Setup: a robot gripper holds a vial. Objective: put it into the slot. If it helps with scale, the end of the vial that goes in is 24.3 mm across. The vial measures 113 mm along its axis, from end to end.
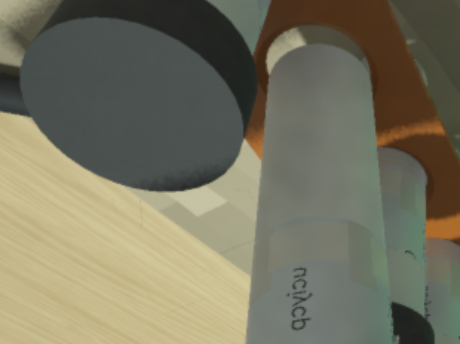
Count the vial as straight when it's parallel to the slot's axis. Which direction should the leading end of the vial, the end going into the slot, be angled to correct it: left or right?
right
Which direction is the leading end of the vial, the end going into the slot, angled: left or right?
left
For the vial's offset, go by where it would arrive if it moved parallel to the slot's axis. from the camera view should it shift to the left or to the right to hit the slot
to the left
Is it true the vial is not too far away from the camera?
No
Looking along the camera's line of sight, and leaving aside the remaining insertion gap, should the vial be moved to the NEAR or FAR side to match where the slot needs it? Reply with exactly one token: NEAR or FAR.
NEAR
